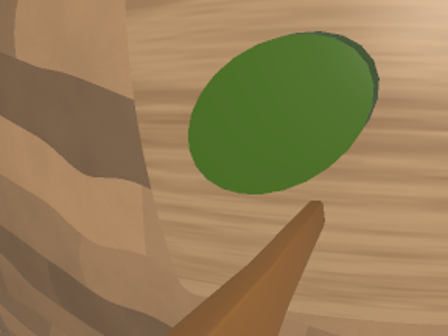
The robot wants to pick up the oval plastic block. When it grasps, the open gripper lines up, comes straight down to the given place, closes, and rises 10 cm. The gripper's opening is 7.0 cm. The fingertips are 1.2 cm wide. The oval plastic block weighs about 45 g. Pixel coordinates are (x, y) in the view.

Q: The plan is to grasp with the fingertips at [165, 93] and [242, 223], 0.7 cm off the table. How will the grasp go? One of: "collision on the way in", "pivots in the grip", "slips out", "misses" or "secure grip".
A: slips out
